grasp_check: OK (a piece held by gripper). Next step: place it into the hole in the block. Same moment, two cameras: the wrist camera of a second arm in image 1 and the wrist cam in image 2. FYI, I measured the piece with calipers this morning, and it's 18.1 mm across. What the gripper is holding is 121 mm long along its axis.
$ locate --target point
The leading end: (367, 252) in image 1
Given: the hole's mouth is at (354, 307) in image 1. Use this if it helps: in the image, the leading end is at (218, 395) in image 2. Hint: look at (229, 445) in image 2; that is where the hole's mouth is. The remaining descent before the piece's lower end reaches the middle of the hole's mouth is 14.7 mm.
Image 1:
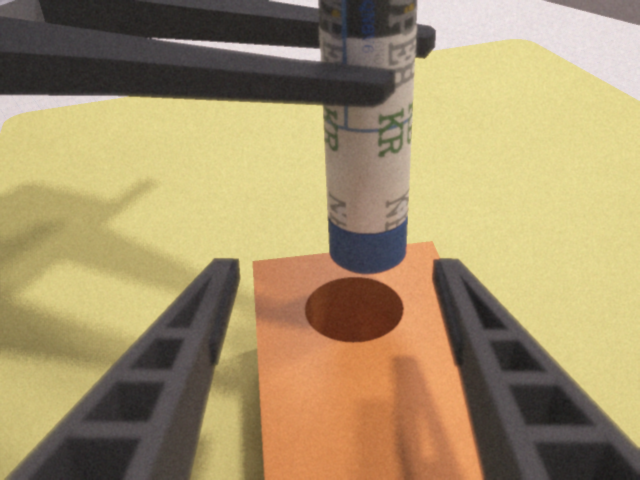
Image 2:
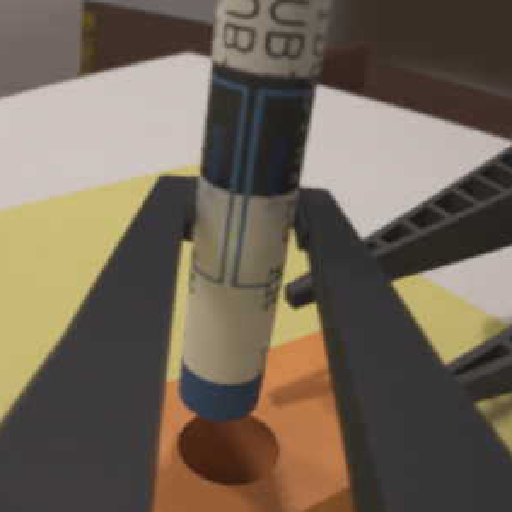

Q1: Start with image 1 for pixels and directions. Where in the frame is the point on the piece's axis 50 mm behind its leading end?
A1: (367, 42)
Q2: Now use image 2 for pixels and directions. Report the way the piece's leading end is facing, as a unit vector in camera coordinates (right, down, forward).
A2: [-0.12, 0.91, 0.40]
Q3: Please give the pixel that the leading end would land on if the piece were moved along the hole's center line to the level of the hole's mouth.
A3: (213, 437)
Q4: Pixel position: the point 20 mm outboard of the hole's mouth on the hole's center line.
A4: (238, 386)
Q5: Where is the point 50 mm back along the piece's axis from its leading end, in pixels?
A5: (247, 194)
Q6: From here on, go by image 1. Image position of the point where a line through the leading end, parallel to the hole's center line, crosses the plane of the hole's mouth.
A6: (368, 300)
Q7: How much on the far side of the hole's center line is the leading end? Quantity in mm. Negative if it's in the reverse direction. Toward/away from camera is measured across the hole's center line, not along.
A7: 2.7
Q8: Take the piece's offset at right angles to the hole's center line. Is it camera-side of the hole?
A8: No.
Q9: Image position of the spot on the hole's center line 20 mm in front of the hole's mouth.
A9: (352, 241)
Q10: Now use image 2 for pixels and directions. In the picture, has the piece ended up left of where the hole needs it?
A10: Yes
